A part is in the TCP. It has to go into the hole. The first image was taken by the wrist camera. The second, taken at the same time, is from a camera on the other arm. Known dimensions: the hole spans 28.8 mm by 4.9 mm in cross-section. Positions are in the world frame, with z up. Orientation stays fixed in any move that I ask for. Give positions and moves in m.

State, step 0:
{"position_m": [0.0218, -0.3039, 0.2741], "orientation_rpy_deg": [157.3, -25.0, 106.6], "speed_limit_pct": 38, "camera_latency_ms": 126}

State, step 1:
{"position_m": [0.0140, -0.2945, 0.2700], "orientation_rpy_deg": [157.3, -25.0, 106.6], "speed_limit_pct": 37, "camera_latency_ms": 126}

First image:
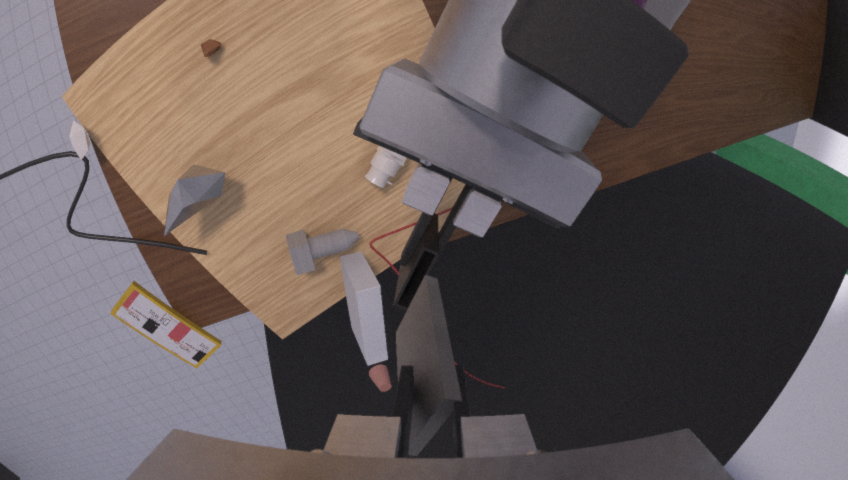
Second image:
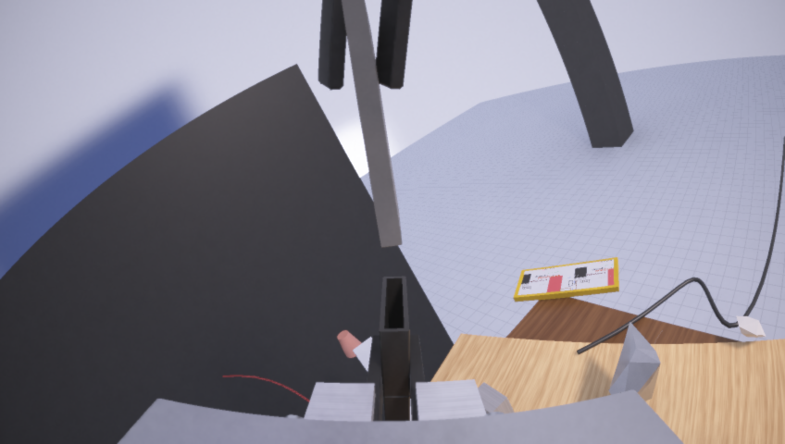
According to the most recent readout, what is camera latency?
126 ms
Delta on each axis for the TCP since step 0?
[-0.0078, 0.0094, -0.0041]
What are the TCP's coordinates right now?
[0.0140, -0.2945, 0.2700]
